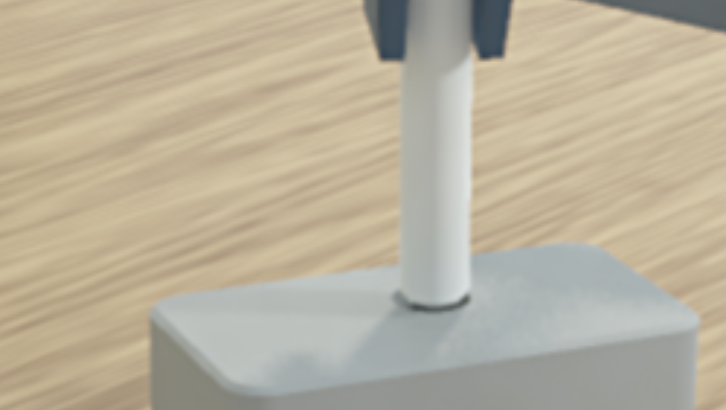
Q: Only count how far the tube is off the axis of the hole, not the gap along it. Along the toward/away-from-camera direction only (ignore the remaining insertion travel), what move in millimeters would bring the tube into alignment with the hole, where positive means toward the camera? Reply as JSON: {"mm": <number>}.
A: {"mm": -5.3}

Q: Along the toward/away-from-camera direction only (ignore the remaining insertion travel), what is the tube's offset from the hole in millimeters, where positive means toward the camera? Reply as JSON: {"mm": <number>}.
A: {"mm": 5.3}

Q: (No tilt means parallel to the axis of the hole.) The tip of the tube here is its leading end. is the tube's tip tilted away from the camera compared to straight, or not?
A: yes
